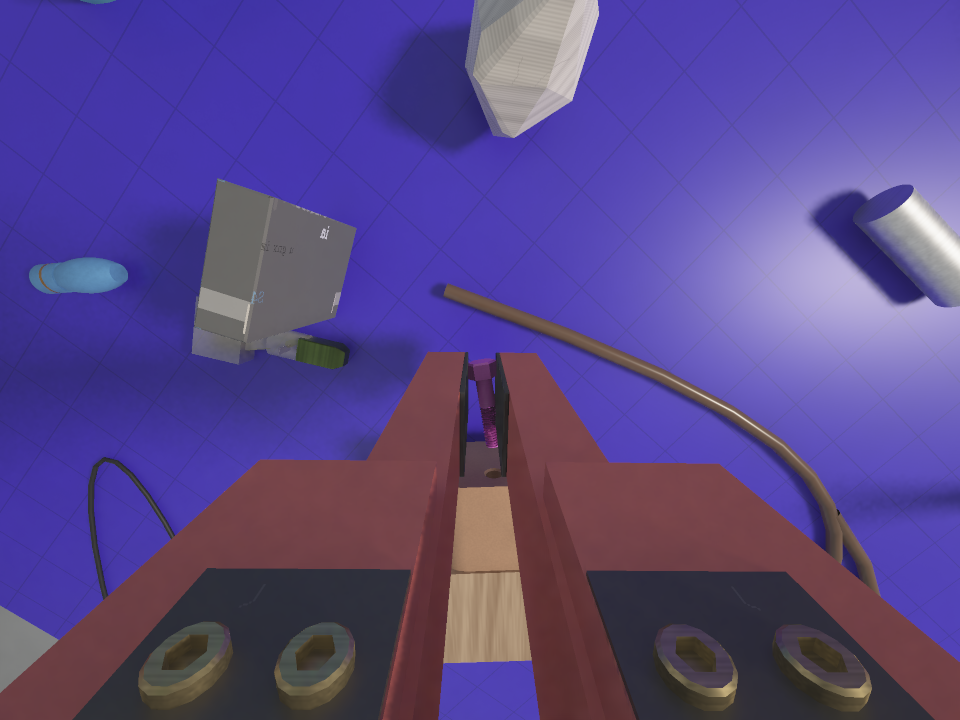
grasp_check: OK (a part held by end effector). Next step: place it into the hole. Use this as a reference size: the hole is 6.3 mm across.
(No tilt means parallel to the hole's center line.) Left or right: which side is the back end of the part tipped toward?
Left
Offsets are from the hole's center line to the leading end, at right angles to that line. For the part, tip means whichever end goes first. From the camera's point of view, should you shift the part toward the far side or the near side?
The far side
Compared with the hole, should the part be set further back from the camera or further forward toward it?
Further back
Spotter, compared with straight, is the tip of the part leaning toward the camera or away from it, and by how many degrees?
Toward the camera, 3°
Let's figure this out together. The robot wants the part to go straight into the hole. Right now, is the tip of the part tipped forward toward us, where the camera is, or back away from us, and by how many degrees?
Forward toward us, 3 degrees.
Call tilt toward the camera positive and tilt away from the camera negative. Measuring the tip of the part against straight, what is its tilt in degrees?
+3°
